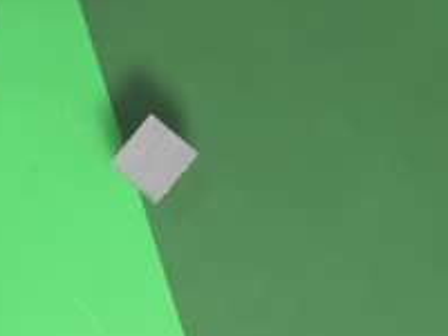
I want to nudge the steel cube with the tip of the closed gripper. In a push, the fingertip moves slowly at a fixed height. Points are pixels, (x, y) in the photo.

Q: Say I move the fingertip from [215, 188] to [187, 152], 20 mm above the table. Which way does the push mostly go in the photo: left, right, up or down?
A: up

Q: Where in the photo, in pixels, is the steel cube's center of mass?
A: [153, 161]

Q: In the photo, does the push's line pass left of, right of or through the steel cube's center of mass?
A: Right of it

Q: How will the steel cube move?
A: It slides, and turns counterclockwise by about 30° (seen from above).
